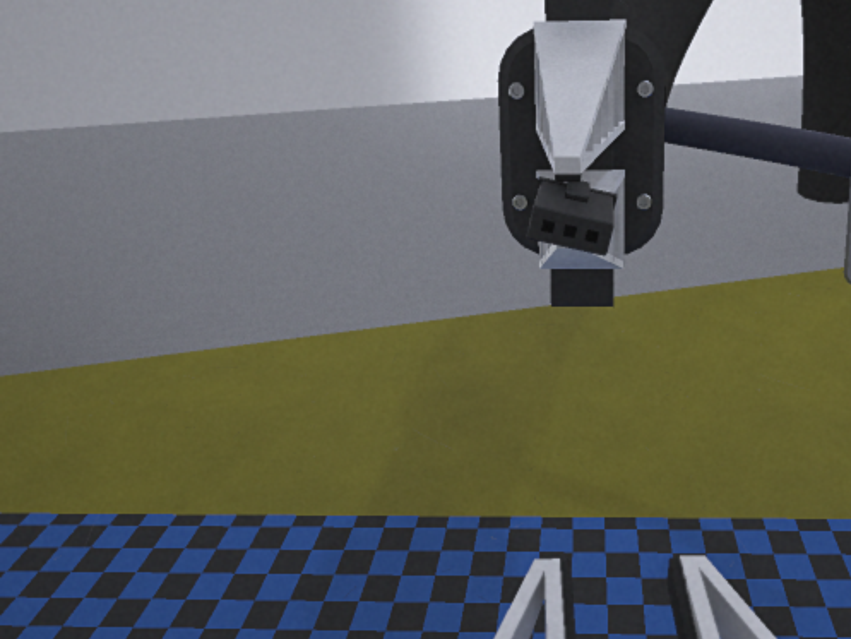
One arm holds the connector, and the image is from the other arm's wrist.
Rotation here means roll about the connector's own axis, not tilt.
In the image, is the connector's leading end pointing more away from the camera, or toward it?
Toward
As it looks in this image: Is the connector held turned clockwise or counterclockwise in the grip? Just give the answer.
Clockwise
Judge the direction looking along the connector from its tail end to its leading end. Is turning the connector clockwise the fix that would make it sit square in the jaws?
Yes
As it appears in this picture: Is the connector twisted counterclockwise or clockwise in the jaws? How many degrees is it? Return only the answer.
13 degrees clockwise
